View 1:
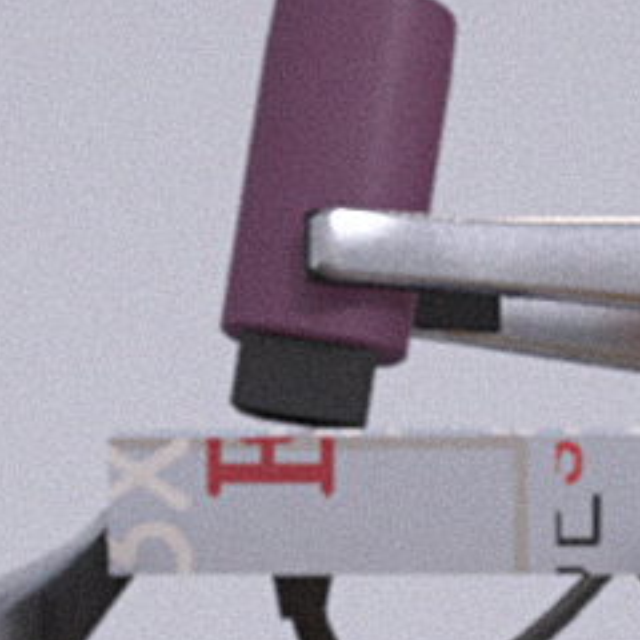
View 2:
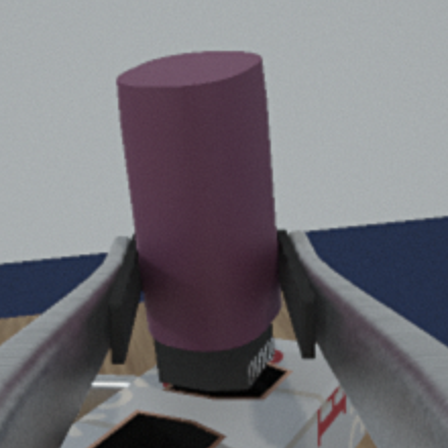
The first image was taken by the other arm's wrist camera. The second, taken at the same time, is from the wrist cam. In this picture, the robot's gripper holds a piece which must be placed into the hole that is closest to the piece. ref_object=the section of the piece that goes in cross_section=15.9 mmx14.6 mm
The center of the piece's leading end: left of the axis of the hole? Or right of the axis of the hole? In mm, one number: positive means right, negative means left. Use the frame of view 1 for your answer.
0
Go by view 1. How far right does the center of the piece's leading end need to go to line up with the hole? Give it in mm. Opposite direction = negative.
0
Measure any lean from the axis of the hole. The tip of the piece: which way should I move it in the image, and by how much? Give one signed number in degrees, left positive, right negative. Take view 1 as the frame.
-9°
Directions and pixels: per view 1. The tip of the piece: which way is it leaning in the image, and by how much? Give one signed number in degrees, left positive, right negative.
9°
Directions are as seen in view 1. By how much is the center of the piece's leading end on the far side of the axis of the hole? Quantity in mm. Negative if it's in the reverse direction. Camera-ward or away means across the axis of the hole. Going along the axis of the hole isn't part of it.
-2
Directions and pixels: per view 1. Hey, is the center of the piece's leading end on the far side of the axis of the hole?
No
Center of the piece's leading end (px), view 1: (300, 421)
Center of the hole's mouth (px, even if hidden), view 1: (302, 438)
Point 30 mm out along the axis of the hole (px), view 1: (301, 192)
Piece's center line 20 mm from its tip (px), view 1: (327, 258)
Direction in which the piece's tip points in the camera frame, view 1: [-0.16, 0.99, 0.00]
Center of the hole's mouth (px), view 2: (232, 377)
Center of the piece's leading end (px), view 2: (220, 365)
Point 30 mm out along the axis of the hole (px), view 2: (225, 198)
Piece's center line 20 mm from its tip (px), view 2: (209, 254)
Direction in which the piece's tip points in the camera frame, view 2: [0.10, 0.92, 0.38]
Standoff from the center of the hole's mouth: 2 mm
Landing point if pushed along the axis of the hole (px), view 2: (221, 376)
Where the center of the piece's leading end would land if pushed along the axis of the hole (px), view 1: (300, 437)
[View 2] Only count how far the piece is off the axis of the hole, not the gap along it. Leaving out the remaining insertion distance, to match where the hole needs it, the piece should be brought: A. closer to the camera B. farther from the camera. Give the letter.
A
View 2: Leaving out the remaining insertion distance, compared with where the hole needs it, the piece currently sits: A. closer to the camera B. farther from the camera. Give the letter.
B
